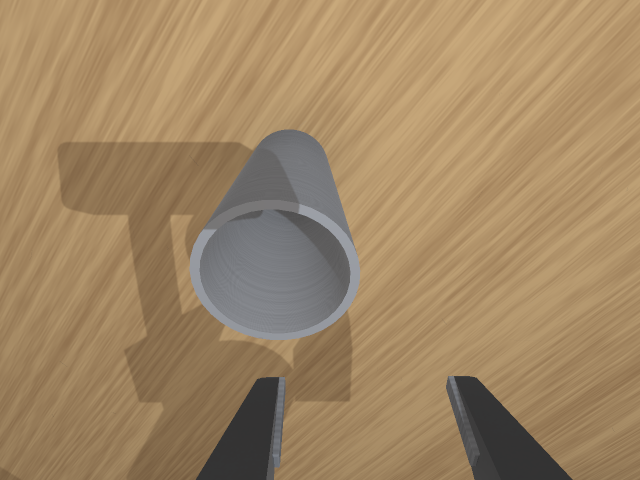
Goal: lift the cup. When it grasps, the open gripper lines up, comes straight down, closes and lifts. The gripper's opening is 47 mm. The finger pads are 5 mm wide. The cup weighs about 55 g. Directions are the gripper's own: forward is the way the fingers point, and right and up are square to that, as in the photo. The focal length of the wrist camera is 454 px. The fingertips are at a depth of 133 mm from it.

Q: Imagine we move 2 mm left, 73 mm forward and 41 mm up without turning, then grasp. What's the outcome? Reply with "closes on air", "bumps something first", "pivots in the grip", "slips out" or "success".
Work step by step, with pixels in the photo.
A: Open fingertips: (287, 159) and (409, 159)
Their height above the table: 73 mm
Way in: a finger hits the cup at (278, 202).
Answer: bumps something first

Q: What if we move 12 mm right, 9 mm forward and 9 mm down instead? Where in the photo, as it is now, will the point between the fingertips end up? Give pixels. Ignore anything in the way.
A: (399, 379)

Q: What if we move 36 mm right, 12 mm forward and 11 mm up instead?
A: (483, 323)
